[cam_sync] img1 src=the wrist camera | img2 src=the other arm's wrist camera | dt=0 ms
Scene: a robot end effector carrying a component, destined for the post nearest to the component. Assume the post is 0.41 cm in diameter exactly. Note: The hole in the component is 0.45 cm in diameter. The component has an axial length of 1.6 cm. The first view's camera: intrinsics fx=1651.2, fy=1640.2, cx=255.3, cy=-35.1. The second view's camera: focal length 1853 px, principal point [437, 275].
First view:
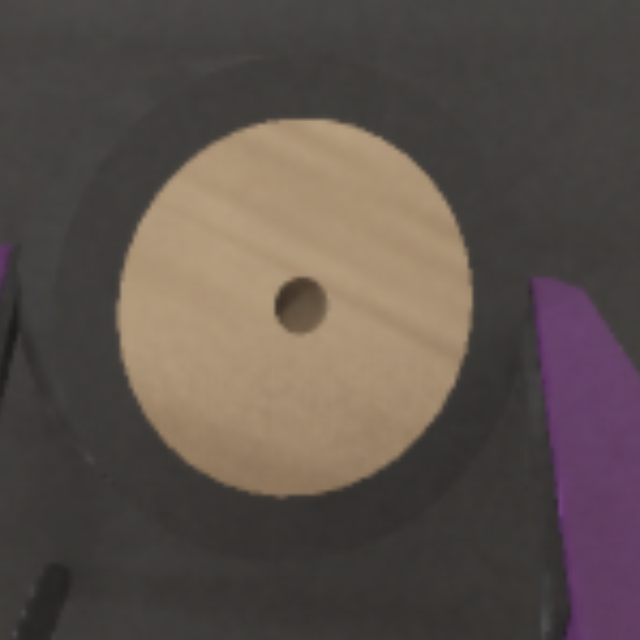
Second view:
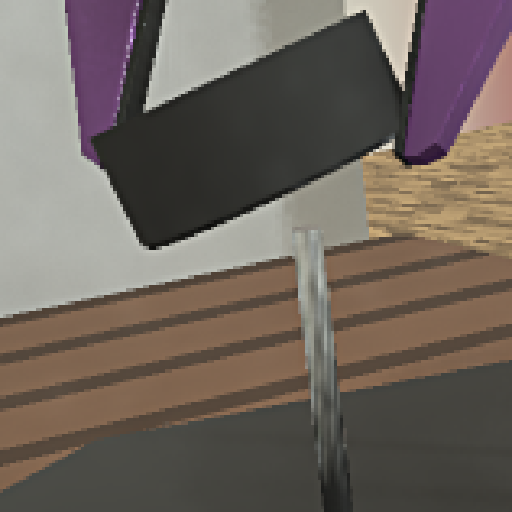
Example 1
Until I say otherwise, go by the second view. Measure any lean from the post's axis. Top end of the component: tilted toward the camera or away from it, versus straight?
Away
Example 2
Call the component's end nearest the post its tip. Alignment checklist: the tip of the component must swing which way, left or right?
left
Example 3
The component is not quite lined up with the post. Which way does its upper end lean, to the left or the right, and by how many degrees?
To the left, 18.7°
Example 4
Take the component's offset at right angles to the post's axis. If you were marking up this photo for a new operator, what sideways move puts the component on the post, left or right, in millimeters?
Right, 2.6 mm
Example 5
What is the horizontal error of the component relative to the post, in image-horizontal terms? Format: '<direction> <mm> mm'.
left 2.6 mm
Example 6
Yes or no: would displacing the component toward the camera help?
No
